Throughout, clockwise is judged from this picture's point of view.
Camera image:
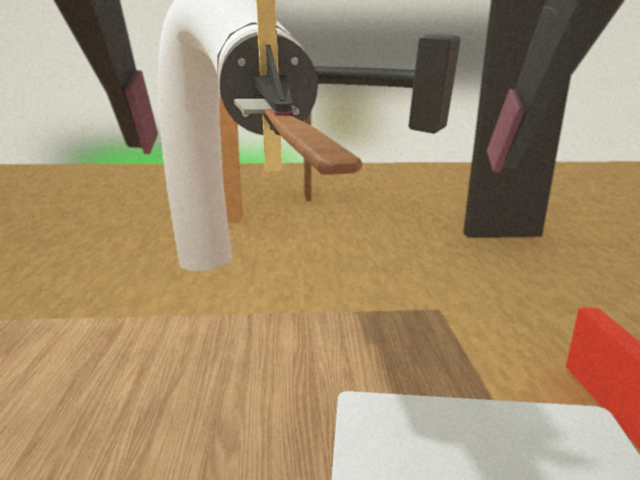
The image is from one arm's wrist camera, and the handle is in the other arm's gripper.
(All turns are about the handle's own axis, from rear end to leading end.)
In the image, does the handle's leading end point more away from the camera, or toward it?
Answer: toward
